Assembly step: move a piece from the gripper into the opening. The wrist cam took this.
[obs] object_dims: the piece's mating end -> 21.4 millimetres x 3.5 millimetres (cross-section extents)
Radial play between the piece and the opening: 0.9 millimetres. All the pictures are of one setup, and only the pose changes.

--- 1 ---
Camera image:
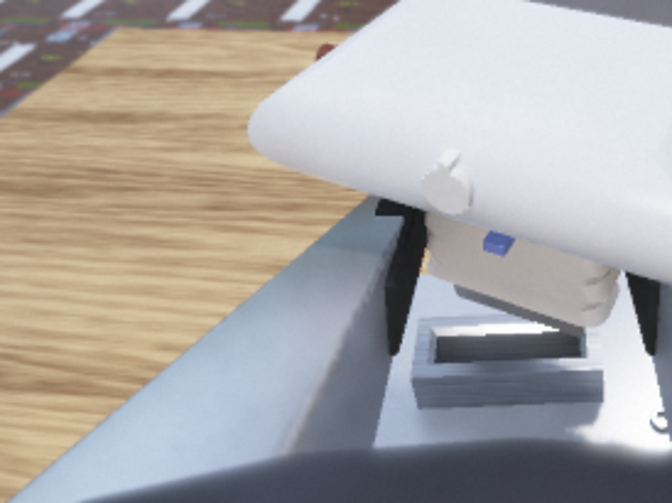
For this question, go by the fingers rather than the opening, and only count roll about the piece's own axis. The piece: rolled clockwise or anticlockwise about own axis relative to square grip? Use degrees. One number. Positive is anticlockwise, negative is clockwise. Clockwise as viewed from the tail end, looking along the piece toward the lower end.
-23.8
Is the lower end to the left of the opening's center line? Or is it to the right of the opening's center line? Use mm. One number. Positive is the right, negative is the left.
2.8
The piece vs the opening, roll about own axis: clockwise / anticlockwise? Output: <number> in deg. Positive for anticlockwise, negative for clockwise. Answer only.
-23.8
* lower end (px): (521, 308)

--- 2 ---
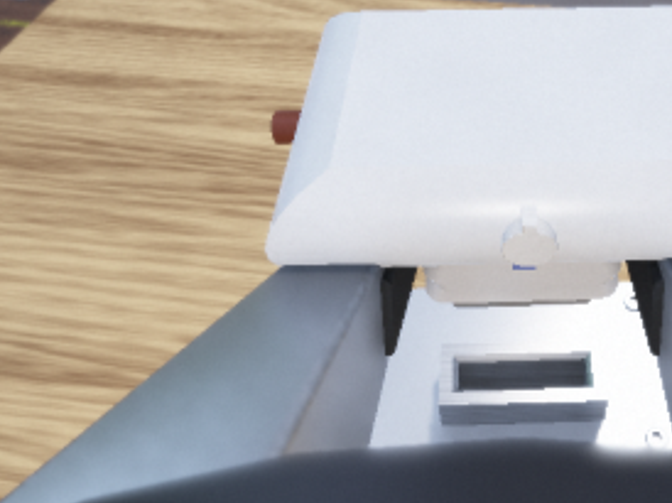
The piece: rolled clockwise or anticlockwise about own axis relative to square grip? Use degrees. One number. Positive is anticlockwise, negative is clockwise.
2.0
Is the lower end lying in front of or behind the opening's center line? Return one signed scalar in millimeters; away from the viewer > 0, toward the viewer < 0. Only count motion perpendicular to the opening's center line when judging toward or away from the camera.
-0.5
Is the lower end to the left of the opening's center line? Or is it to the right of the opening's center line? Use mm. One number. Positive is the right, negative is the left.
-0.3
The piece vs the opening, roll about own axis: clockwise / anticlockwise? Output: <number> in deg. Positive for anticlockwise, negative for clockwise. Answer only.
0.0
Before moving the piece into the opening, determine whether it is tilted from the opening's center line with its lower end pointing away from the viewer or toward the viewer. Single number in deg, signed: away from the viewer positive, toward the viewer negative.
-0.2
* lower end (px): (521, 297)

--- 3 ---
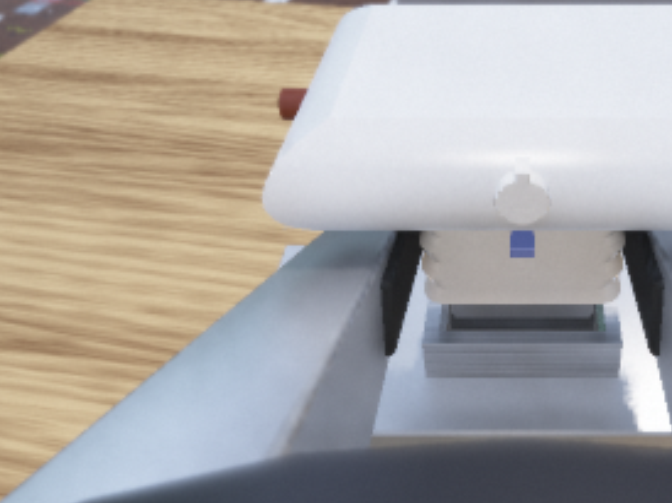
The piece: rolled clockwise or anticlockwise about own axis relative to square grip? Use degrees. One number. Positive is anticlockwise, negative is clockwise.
0.0
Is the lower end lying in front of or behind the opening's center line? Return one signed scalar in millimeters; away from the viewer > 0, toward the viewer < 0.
0.0
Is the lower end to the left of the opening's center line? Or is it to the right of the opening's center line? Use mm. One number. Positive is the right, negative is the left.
0.0
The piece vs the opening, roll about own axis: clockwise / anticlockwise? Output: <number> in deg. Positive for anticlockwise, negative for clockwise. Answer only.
0.0
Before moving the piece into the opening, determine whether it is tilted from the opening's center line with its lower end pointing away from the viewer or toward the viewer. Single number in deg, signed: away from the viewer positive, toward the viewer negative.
0.0
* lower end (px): (522, 308)

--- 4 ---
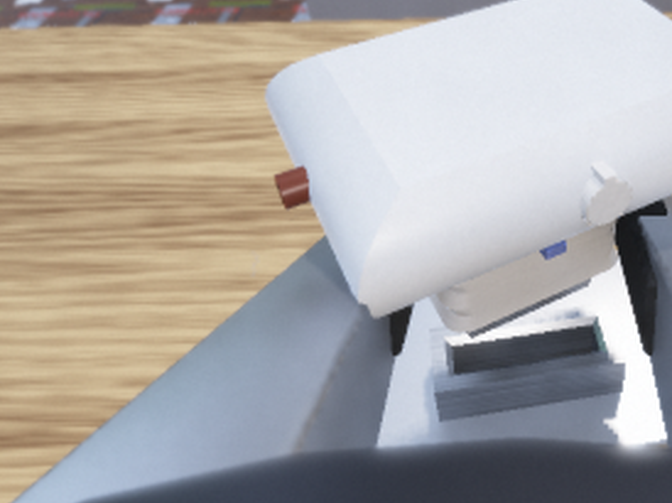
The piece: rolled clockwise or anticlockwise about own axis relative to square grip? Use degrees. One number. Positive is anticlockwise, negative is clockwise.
28.3
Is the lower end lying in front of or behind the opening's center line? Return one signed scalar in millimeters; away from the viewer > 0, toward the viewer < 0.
2.2
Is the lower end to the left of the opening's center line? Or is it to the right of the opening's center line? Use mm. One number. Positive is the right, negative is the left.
0.5
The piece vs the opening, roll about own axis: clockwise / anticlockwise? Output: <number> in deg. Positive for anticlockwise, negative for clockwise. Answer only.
19.2
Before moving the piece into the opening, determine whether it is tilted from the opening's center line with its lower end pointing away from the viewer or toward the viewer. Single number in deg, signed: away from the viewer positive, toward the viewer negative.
0.3
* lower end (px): (526, 304)

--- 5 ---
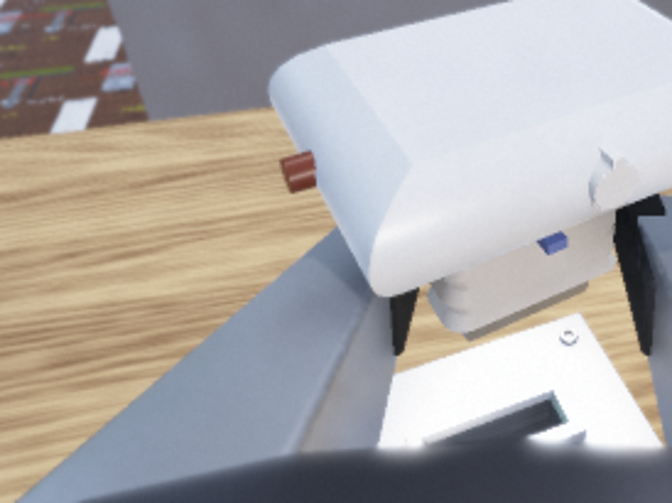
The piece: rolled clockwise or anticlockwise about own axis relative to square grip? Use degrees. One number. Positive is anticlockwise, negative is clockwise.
29.6
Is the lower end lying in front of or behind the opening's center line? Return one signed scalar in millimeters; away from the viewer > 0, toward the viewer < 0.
2.3
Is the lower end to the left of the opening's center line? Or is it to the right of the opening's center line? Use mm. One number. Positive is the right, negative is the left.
4.6
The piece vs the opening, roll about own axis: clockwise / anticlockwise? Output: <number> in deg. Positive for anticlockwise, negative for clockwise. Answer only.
6.5
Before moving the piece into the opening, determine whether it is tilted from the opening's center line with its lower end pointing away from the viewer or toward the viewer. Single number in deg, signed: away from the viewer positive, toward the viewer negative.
-1.1
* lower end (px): (523, 308)

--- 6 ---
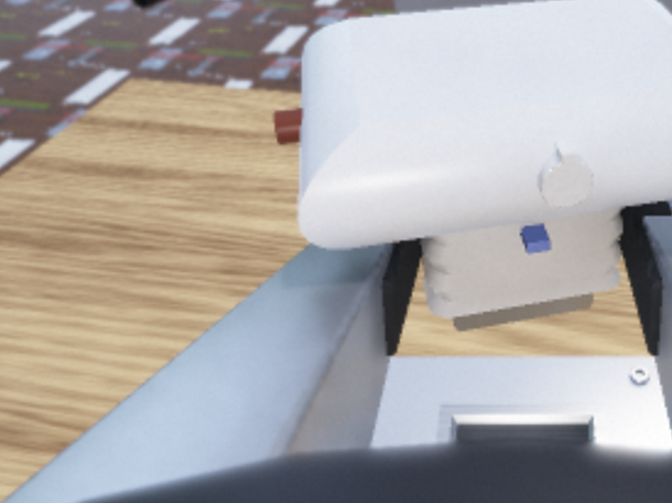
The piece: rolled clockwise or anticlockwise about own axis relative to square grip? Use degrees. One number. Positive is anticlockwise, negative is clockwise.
13.6
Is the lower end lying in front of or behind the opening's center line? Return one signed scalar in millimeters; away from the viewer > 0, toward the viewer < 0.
-0.2
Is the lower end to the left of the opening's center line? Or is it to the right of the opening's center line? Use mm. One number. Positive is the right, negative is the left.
0.0
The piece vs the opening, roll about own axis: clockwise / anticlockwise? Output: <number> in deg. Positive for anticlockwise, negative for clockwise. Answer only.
13.6
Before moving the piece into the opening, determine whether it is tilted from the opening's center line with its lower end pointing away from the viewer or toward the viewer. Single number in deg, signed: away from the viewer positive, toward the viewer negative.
0.0
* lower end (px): (522, 312)

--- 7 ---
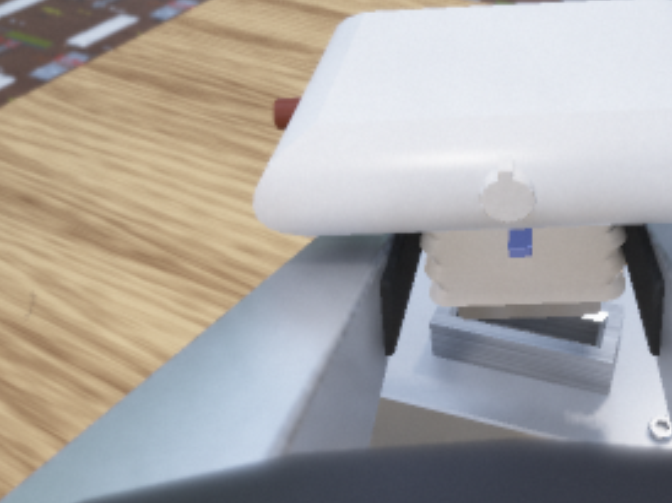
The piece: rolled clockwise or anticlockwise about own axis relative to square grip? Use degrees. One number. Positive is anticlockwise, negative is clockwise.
-0.8
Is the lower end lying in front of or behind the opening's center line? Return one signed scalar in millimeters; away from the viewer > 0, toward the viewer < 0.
-4.0
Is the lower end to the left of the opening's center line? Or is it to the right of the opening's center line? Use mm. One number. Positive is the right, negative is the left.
0.2
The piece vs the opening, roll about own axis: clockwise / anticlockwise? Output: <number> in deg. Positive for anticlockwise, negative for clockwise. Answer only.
14.7
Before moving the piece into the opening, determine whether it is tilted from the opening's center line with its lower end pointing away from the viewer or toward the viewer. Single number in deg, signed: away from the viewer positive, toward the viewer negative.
-0.5
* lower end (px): (529, 309)
